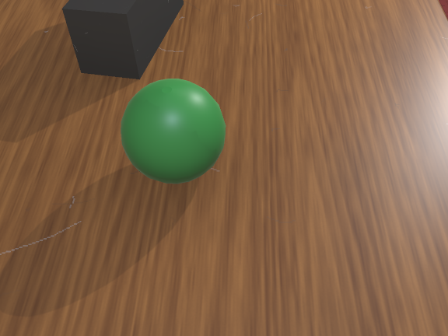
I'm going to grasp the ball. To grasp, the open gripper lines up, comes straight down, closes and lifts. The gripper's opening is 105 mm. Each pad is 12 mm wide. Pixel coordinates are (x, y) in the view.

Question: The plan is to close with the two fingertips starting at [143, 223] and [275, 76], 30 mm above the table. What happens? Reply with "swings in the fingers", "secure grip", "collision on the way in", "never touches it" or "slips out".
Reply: slips out
